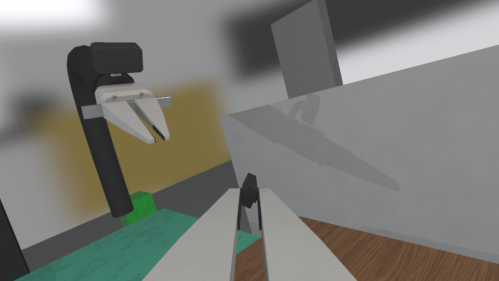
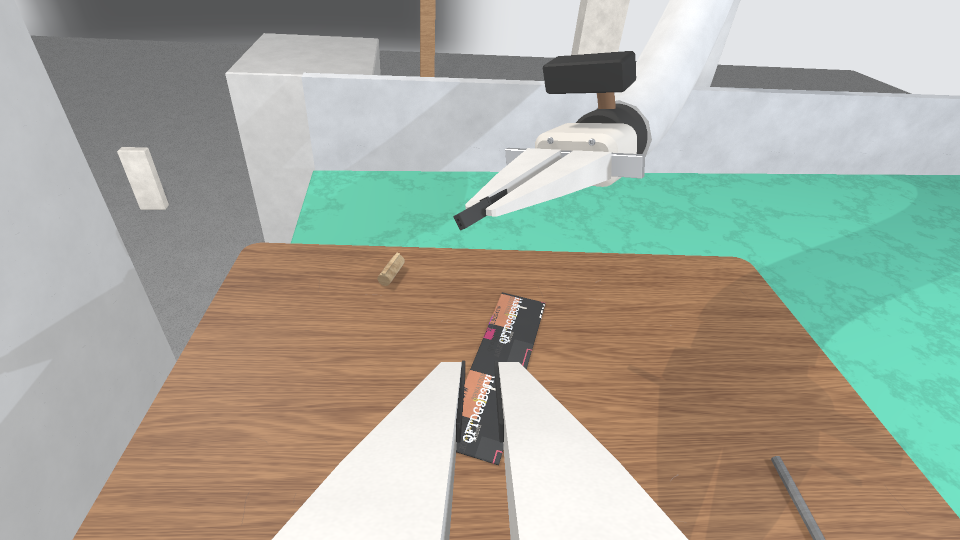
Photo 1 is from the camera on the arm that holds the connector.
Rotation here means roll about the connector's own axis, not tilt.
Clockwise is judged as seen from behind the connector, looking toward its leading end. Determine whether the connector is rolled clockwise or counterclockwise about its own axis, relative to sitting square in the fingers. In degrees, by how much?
Clockwise, 25.2 deg

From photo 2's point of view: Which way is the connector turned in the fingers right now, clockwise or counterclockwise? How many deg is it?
Counterclockwise, 25.2 deg
